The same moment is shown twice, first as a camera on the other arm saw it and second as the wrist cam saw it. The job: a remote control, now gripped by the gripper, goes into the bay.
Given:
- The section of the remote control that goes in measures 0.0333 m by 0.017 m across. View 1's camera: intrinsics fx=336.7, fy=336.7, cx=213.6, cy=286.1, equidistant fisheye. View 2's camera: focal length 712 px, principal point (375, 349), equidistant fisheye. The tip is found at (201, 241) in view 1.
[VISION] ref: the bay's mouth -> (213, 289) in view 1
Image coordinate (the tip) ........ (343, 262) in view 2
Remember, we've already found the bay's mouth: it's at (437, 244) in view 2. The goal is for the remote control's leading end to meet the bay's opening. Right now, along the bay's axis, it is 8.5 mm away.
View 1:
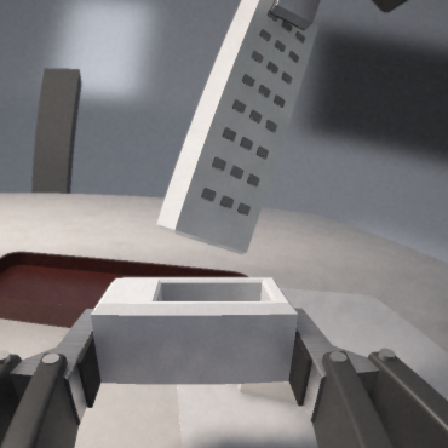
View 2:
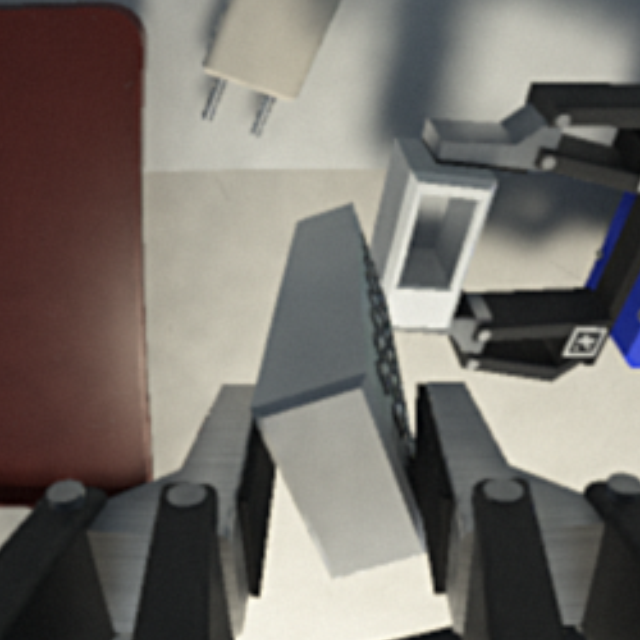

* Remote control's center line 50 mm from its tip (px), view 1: (240, 125)
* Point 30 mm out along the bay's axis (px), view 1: (215, 192)
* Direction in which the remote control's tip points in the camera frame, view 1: [-0.31, 0.94, 0.13]
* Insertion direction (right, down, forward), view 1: [-0.02, 0.94, 0.34]
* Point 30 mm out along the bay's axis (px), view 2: (462, 304)
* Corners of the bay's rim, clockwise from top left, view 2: (423, 194), (479, 201), (450, 289), (398, 286)
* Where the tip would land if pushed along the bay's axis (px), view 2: (339, 246)
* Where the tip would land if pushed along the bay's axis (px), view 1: (200, 262)
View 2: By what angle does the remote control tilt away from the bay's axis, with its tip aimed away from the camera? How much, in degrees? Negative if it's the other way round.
21
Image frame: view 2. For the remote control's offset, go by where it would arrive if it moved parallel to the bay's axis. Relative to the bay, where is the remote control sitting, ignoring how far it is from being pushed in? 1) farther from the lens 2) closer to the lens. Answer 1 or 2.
2
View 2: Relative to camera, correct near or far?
Far
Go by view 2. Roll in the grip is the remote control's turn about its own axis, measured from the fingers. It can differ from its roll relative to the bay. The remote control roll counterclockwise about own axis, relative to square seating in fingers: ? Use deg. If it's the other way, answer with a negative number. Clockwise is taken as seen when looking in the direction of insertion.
18
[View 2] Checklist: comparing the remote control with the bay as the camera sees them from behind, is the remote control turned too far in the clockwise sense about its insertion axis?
No
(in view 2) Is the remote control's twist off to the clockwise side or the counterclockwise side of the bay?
counterclockwise
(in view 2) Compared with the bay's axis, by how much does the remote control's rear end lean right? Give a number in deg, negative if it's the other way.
-1
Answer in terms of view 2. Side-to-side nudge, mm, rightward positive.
28.9 mm
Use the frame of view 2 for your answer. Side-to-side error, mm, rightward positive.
-28.9 mm
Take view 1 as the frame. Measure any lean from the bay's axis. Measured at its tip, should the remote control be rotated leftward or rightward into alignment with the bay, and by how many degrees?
Rightward, 17°
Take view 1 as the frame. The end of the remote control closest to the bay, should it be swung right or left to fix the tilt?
It should be swung right.
